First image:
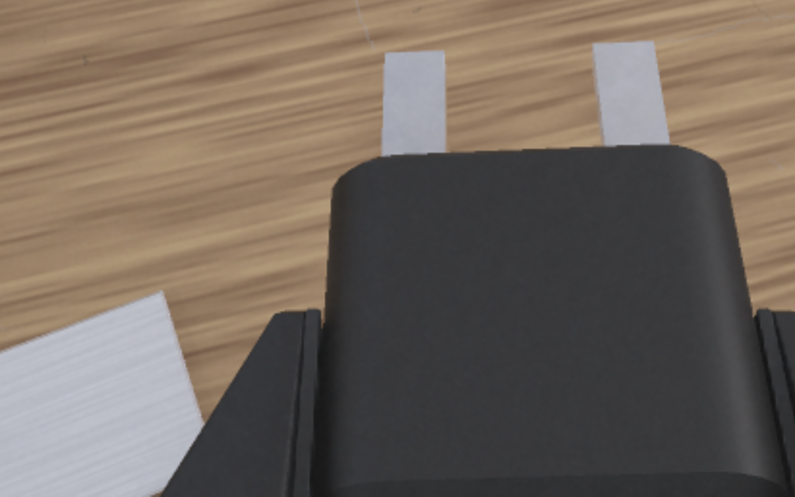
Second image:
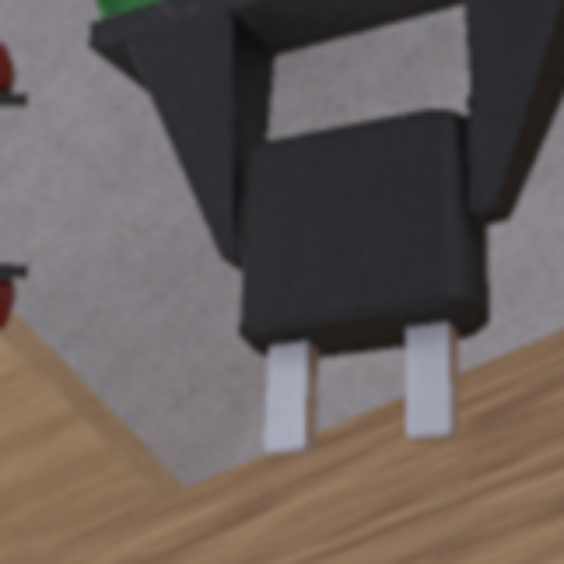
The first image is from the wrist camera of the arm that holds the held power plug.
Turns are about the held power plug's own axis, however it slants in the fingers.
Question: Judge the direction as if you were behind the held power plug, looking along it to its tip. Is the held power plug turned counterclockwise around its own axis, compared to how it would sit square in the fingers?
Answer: yes
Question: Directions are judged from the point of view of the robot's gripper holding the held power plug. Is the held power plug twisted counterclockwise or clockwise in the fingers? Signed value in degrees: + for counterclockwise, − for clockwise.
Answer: 4
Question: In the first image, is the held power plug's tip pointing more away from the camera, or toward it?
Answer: away
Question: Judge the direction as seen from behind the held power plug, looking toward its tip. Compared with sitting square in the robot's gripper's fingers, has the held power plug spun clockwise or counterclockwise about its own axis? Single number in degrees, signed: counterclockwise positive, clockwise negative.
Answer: 4
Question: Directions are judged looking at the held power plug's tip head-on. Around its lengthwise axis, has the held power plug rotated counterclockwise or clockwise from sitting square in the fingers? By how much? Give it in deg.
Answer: clockwise, 4°
